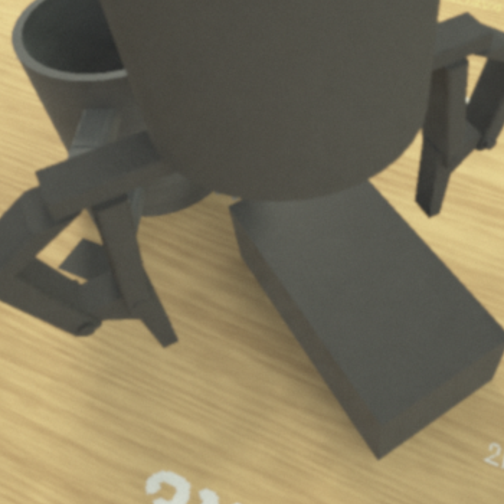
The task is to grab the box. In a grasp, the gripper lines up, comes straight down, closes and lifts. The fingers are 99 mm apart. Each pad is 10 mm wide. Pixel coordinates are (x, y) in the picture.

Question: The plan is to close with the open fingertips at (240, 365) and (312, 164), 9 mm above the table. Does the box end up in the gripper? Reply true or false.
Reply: false
